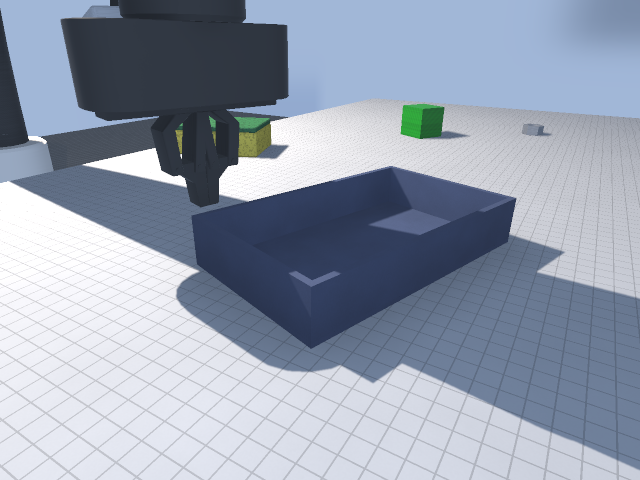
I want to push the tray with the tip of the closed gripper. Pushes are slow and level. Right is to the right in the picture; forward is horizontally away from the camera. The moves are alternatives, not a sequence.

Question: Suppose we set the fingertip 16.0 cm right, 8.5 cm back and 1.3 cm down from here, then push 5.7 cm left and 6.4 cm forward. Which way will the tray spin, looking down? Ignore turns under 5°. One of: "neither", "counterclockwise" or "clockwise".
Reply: neither

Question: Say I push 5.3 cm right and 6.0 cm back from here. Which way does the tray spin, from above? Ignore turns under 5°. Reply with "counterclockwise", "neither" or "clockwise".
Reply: counterclockwise

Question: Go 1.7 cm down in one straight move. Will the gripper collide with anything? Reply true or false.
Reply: false
